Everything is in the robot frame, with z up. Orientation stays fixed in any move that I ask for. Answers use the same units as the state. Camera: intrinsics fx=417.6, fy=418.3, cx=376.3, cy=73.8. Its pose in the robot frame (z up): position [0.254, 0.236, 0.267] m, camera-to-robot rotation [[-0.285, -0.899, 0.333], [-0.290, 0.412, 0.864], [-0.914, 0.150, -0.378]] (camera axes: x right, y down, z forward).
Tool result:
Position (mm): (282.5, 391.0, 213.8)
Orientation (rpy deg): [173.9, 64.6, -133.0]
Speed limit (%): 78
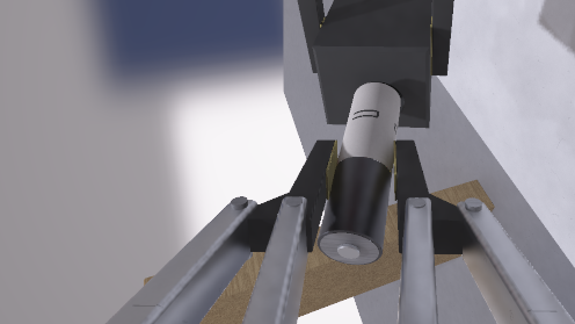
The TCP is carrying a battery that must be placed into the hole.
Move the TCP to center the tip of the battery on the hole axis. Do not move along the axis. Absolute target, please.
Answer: (279.0, 396.7, 213.2)
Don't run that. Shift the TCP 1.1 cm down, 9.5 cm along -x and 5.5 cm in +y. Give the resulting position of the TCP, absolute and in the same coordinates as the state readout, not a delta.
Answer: (187.5, 446.0, 202.8)
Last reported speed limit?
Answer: 78%
